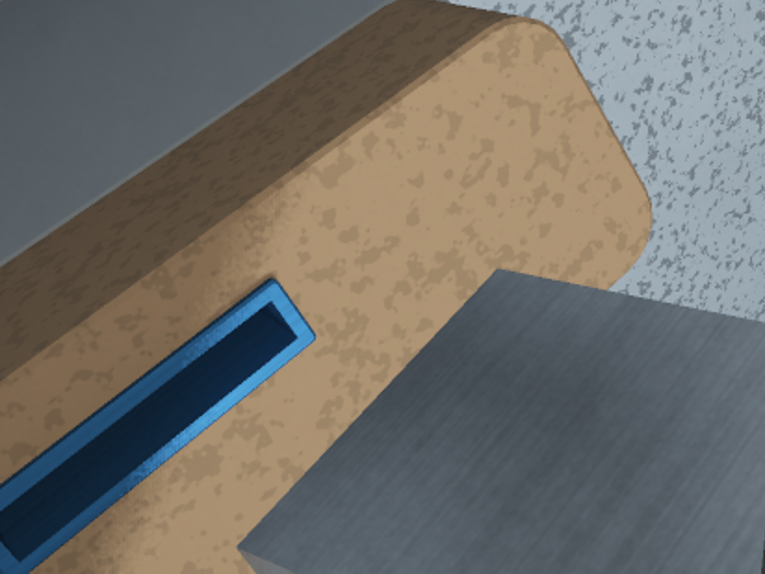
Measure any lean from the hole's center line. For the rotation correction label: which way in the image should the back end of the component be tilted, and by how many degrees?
Left, 13°

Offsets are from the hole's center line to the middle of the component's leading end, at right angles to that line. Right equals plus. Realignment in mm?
-11 mm

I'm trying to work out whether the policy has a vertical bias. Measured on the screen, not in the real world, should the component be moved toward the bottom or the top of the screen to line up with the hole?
Bottom

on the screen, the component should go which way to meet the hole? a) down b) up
a

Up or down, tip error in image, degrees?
Down 2°
